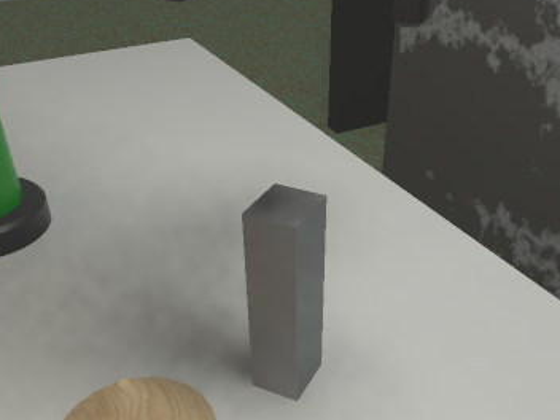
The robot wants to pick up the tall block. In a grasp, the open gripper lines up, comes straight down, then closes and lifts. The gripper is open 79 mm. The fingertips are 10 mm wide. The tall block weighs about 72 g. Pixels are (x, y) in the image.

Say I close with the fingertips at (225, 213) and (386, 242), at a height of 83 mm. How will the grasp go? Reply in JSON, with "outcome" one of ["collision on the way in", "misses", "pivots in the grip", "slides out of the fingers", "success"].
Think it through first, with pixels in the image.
Way in: clear.
The fingers overlap it by 19 mm from their tips.
Width at the pads: 25 mm
Once gripped, the pads press on it head-on.
Weight: about 72 g
Center of mass: (286, 298), 14 mm horizontally from the middle of where it's gripped
The pads can hold that.
Answer: {"outcome": "success"}
